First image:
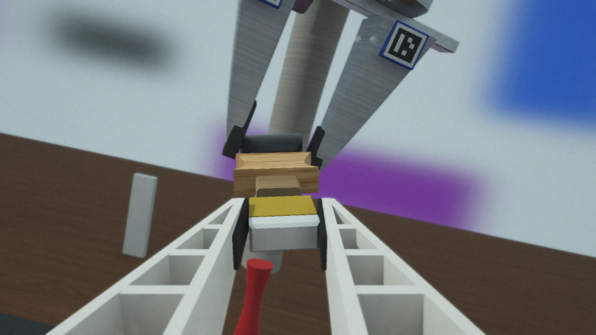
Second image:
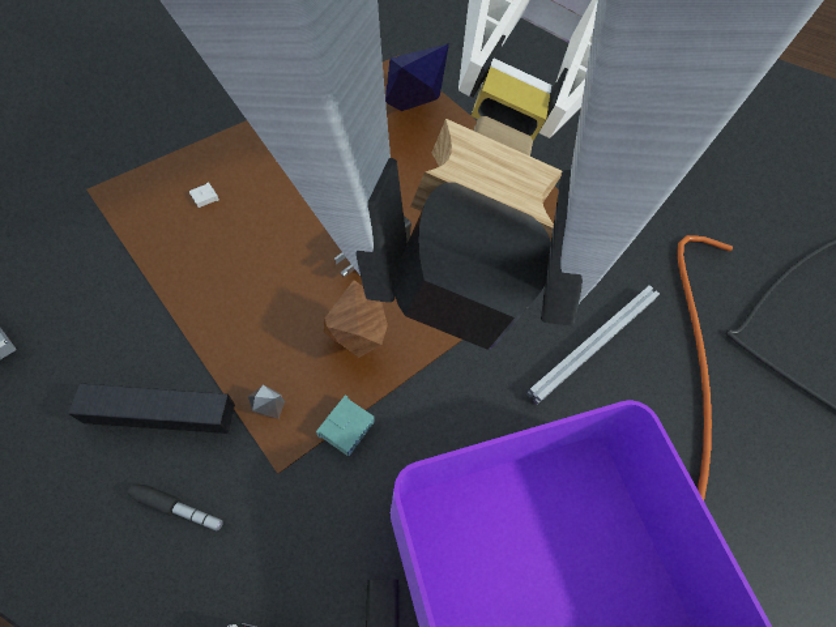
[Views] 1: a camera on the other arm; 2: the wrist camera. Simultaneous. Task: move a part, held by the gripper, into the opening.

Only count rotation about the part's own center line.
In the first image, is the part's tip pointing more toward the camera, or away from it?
toward
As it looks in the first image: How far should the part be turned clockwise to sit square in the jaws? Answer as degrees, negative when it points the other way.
23
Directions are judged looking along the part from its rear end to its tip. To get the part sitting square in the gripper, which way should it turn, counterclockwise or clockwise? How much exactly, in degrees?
counterclockwise, 23 degrees
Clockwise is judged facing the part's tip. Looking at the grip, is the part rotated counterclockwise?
yes
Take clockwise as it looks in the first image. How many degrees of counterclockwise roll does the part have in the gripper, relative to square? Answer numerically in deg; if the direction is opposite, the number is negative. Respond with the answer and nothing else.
23
